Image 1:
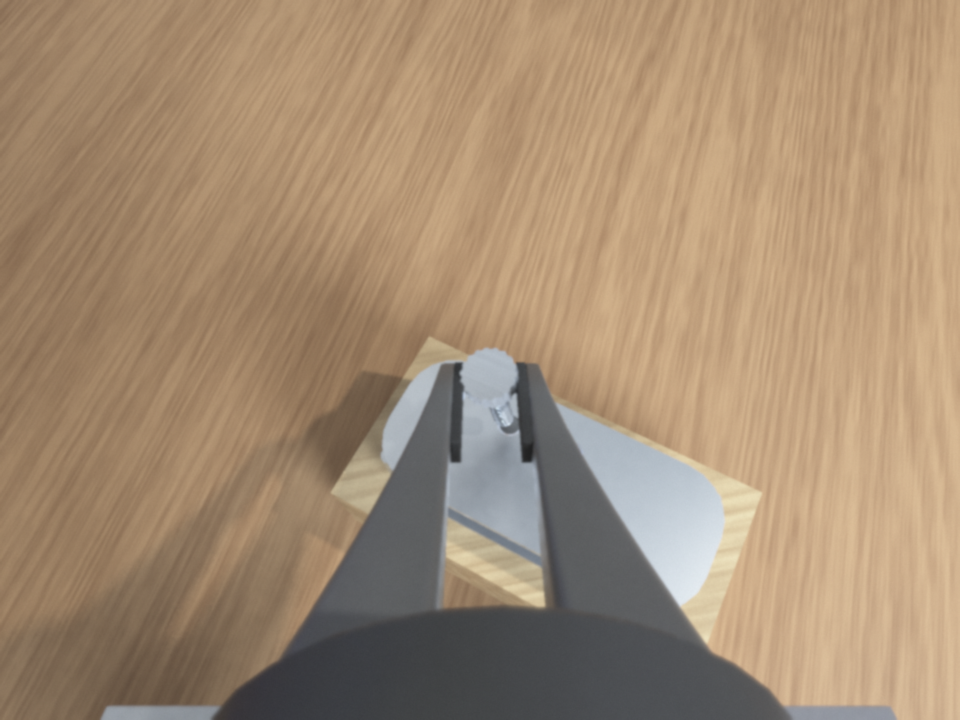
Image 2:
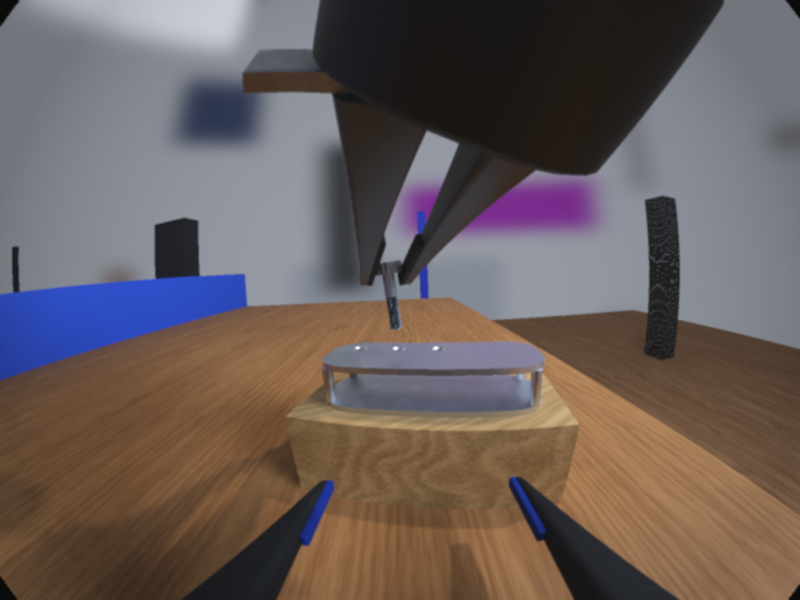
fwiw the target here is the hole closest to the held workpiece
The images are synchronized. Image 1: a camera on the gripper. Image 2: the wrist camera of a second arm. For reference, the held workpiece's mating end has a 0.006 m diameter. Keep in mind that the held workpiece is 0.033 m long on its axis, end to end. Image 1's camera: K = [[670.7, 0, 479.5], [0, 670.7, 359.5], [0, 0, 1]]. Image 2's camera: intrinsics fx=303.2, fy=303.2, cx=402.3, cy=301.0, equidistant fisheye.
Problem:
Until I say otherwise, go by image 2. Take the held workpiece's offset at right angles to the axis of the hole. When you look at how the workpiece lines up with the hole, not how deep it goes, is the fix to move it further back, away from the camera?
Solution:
Yes

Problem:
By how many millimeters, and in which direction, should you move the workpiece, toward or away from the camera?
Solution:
2.5 mm away from the camera

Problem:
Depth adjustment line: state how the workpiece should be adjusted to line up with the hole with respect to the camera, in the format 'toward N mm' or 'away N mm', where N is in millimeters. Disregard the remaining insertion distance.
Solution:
away 2.5 mm

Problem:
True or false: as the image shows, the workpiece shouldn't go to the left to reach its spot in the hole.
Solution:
True

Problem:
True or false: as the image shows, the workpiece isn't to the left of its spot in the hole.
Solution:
False

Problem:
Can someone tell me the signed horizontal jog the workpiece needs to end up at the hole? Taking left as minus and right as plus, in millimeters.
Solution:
+1.2 mm

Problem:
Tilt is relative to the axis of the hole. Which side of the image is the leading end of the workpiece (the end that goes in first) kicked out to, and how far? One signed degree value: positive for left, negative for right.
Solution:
-6°

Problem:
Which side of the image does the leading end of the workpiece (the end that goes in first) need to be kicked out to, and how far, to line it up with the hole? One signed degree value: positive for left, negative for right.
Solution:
6°

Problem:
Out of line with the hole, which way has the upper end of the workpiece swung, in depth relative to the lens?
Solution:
Toward the lens

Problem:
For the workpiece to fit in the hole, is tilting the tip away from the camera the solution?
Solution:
No

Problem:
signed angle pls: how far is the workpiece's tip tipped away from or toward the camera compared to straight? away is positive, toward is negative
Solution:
+3°
